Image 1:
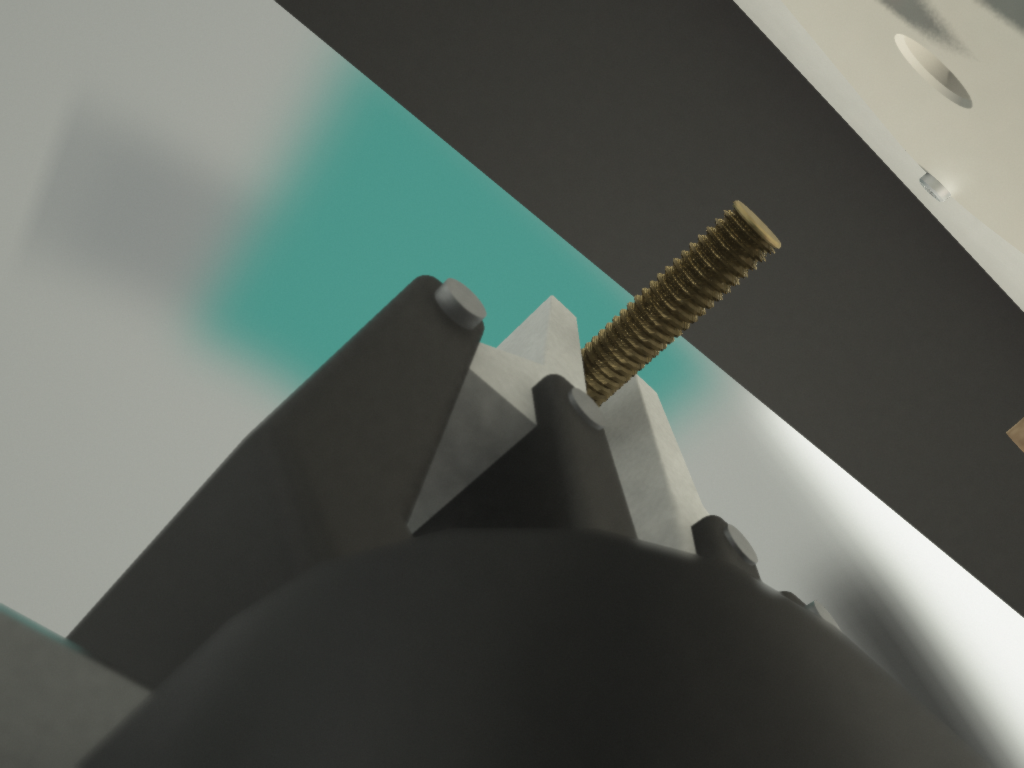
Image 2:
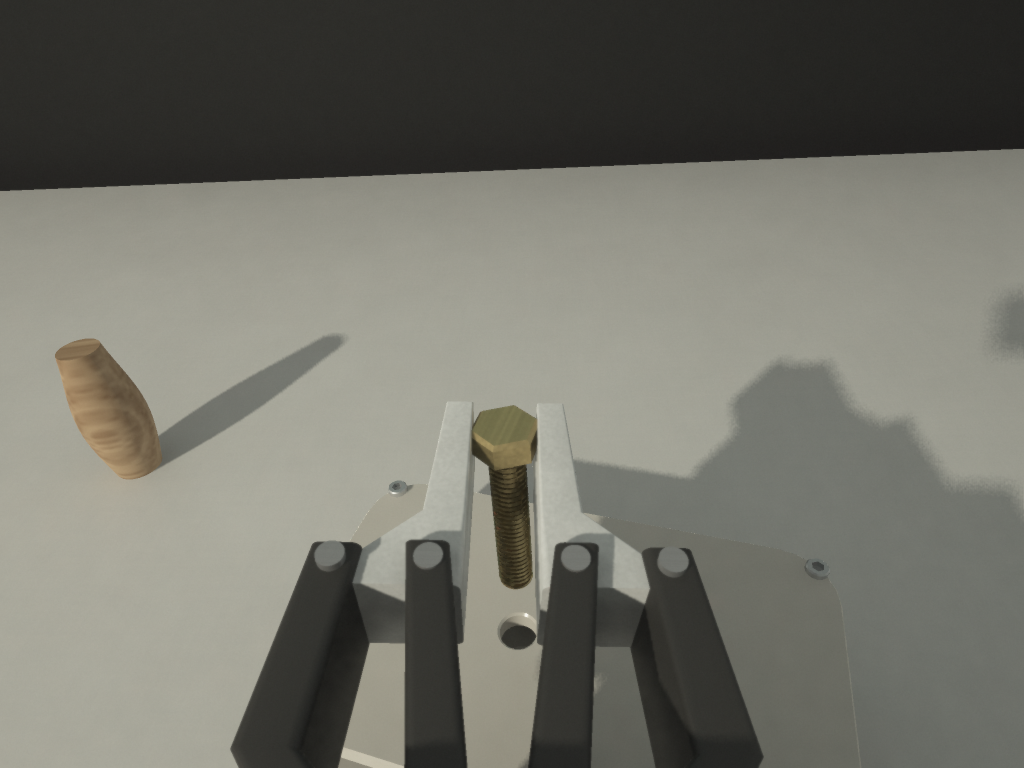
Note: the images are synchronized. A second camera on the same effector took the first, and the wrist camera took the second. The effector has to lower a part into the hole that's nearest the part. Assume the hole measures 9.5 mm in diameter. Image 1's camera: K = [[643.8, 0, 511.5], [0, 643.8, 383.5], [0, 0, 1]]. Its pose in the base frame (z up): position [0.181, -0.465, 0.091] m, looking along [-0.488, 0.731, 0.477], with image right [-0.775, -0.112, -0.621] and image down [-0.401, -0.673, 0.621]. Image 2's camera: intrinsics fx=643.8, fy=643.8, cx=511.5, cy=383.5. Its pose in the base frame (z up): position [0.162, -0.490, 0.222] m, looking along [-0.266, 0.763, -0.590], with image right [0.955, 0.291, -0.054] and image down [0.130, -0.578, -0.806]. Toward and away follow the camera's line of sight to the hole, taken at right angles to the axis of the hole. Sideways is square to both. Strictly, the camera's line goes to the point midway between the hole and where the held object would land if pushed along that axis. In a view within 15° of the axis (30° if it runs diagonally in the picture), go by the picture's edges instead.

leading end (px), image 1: (759, 222)
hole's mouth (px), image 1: (932, 71)
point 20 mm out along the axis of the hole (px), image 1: (772, 217)
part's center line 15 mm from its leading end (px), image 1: (665, 308)
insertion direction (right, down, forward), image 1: [0.62, -0.62, -0.48]
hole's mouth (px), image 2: (518, 630)
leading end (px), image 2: (516, 576)
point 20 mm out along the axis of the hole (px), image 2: (514, 581)
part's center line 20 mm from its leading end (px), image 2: (511, 517)
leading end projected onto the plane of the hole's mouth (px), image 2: (520, 629)
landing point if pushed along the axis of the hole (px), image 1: (927, 67)

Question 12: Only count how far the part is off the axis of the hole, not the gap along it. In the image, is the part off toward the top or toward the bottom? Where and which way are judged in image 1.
Top

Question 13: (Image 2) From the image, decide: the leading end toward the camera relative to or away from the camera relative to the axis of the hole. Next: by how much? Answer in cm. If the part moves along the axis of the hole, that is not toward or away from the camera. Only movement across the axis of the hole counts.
0.0 cm

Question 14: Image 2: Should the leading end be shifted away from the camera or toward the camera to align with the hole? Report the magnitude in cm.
0.0 cm

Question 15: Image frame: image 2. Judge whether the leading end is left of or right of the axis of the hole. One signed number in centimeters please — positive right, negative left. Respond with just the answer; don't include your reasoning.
+0.1
